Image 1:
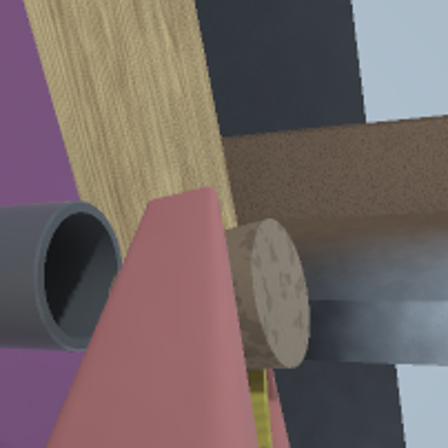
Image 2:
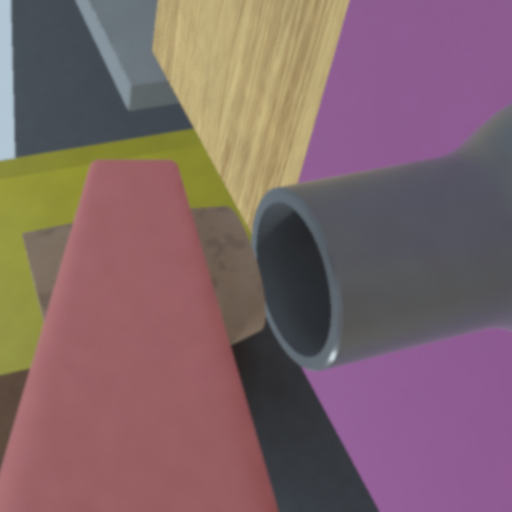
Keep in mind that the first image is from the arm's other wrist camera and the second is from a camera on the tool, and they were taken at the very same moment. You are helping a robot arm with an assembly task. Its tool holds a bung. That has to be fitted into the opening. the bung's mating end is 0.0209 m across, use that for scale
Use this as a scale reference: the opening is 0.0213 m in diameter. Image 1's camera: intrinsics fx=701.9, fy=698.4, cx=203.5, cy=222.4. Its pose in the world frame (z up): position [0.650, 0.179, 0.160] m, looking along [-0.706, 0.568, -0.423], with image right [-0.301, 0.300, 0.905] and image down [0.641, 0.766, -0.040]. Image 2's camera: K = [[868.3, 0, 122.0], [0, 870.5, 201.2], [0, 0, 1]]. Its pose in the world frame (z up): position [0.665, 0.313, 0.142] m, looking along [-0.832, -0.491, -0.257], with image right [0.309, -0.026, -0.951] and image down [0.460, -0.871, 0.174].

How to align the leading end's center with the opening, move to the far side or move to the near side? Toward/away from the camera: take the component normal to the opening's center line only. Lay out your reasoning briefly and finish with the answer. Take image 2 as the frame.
Image 2: leading end at (241, 267), opening at (290, 279)
Image 1: leading end at (136, 314), opening at (84, 275)
Let g be the gap along the axis, d the offset away from image 2's camera, and s the offset downward in image 2
s ≈ -2.8 mm
In image 2 it looks 5.6 mm out along the axis: 0.91 g + 0.42 d + 0.01 s = 5.6
In image 1 it looks 6.5 mm across the axis (down is positive): -0.99 d - 0.16 s = 6.5
Solving: g = 9.0 mm, d = -6.1 mm
So: far side
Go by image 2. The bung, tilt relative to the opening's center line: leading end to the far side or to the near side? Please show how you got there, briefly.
If it were straight, the bung would be seen about 68° from end-on
It's seen about 76° from end-on
Its back end leans 76 - 68 = 8° to the far side, so its leading end points to the near side
So: near side
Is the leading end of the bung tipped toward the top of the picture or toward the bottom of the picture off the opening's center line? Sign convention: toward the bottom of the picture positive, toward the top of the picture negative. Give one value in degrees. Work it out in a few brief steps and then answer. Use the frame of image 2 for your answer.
Leading end at (241, 267)
20 mm back along its center line: (88, 308)
If it were straight, that would be at (89, 300)
The difference has a component of 8.1 px toward the bottom of the picture
At about 8.29 px/mm, that's 8.1 / 8.29 = 1.0 mm
Its back end leans asin(1.0 / 20) = 3° that way, so its leading end points toward the top of the picture
So: -3
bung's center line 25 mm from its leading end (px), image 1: (279, 292)
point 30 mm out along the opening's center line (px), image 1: (252, 273)
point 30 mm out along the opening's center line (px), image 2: (76, 326)
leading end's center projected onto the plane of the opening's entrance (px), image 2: (305, 254)
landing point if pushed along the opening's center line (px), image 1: (90, 313)
